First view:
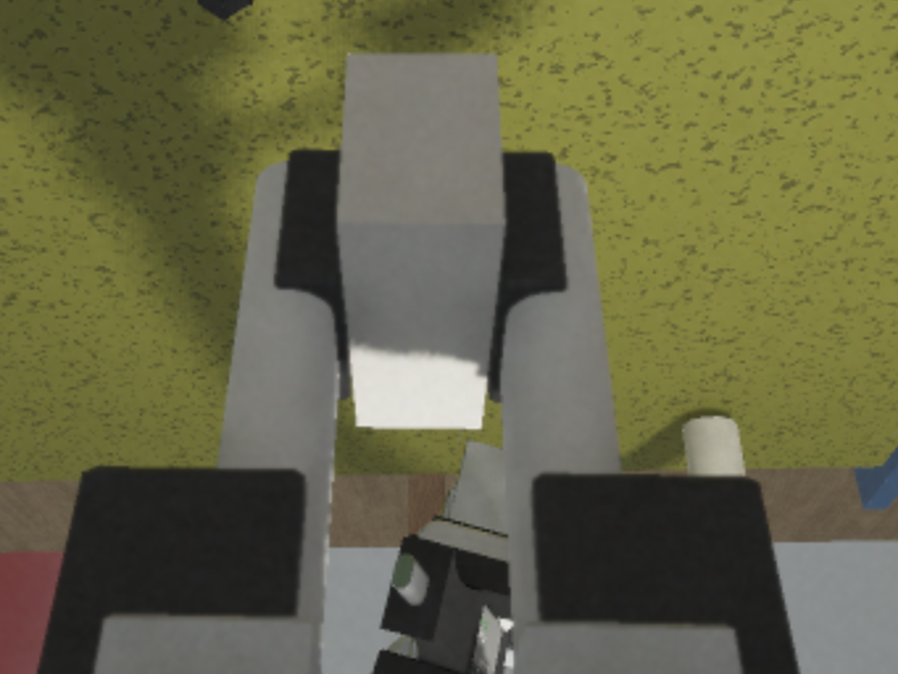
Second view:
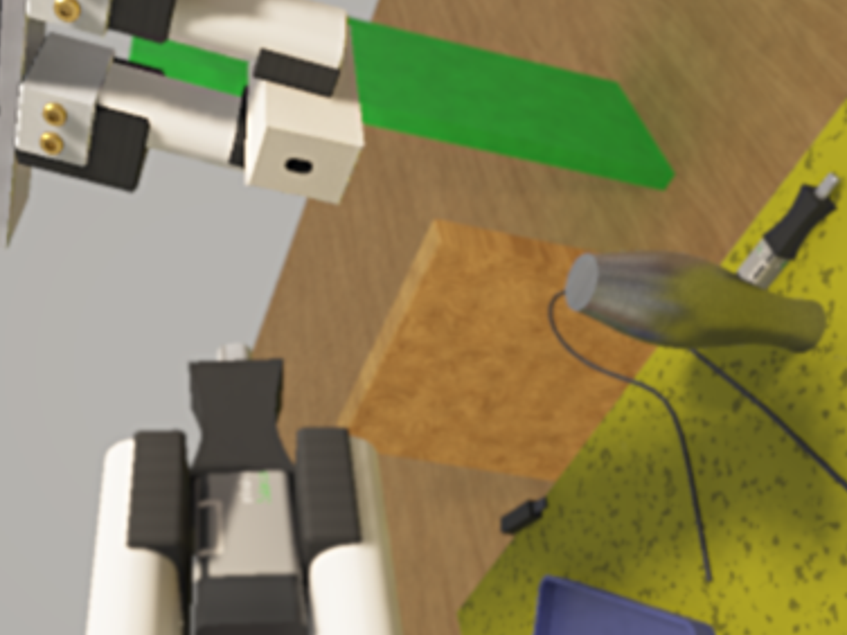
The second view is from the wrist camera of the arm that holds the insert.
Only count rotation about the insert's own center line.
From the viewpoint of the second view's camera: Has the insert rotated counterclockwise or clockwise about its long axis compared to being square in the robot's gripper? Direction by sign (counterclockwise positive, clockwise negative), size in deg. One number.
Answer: 0

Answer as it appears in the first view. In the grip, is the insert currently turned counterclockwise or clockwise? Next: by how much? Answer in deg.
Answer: 0°
